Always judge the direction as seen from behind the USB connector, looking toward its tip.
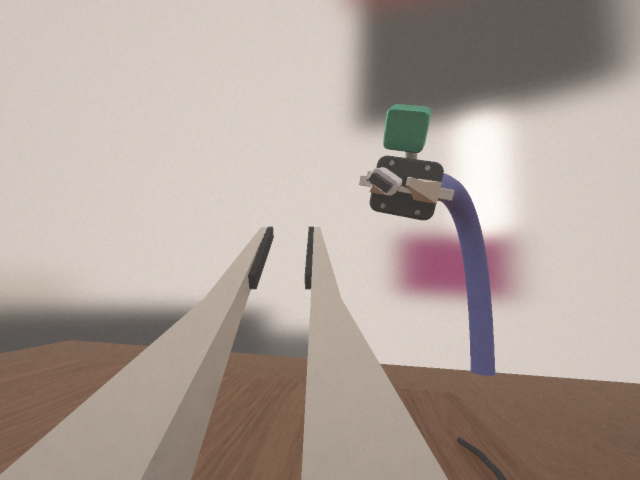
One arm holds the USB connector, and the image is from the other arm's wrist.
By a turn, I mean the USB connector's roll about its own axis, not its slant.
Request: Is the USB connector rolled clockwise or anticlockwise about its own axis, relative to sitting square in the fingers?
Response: anticlockwise
